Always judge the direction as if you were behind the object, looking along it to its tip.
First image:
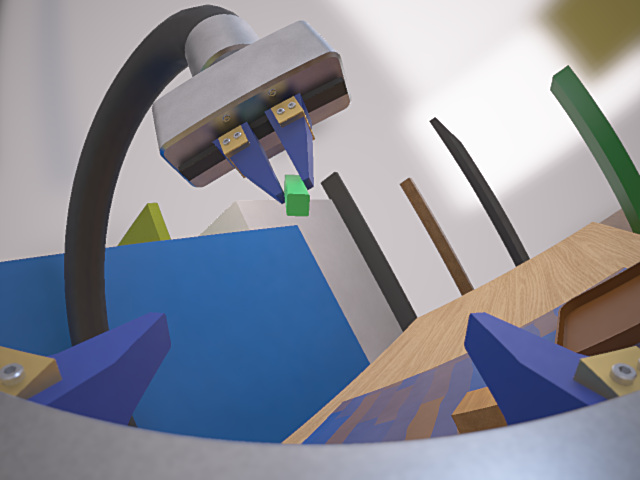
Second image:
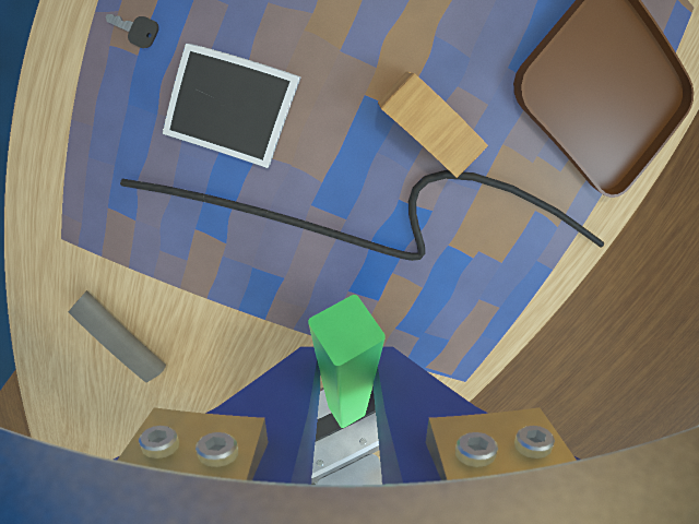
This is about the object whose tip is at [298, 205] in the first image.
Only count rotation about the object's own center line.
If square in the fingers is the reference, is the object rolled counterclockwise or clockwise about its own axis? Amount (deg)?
32° counterclockwise
